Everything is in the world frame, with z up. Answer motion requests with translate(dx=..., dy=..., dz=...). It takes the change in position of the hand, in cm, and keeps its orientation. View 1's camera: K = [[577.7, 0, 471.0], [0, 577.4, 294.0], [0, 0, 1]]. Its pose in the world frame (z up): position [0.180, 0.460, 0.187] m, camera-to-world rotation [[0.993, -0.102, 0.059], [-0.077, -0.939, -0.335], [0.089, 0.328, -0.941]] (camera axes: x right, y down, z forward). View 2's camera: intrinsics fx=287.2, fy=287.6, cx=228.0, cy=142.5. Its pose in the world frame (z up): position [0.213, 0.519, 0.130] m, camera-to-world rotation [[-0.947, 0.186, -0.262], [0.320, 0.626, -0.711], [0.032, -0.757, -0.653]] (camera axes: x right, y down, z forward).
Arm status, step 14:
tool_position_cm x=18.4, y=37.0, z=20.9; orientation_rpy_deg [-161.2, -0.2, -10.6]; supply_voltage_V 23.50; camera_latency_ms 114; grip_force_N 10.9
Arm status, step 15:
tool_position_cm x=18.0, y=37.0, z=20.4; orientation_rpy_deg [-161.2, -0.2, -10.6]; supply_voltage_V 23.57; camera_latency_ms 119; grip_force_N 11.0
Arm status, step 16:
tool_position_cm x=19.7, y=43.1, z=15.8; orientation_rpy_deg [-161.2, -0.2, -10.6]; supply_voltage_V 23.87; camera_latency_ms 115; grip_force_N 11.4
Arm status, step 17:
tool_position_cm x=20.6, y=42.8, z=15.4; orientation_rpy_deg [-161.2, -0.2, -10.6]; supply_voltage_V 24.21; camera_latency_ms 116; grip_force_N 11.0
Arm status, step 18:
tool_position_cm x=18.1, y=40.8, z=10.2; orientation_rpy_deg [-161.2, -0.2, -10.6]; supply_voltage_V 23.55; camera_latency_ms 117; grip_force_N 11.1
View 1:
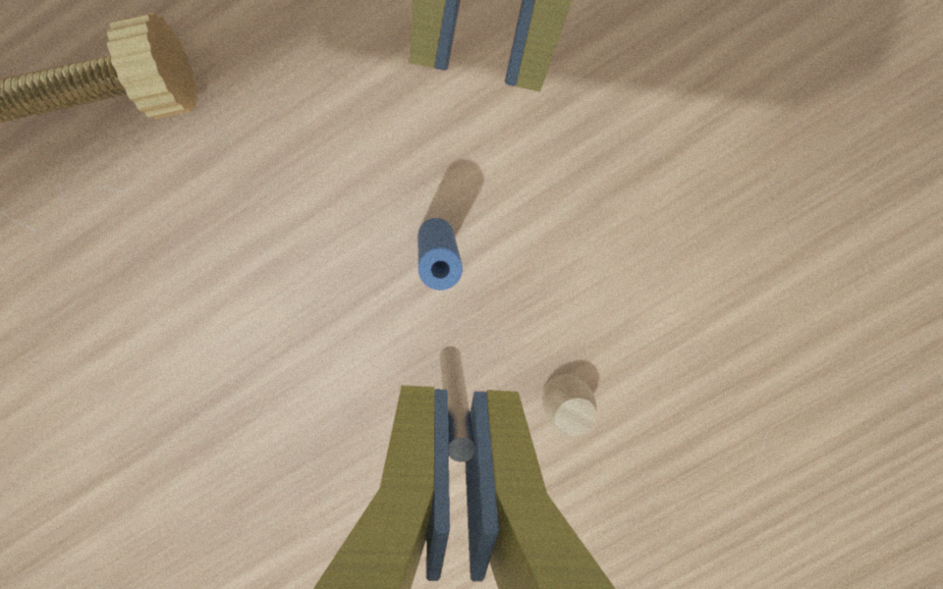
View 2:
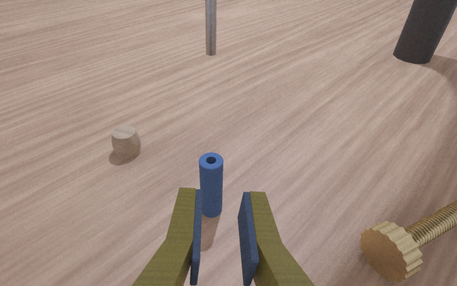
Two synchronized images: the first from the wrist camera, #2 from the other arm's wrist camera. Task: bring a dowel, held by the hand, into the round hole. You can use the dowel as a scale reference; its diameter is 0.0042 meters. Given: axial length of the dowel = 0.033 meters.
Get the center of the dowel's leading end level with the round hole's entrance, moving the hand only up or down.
translate(dx=0.0, dy=0.0, dz=-6.2)
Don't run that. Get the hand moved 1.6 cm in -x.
translate(dx=-1.6, dy=0.0, dz=0.0)
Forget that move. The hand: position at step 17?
x=20.6, y=42.8, z=15.4
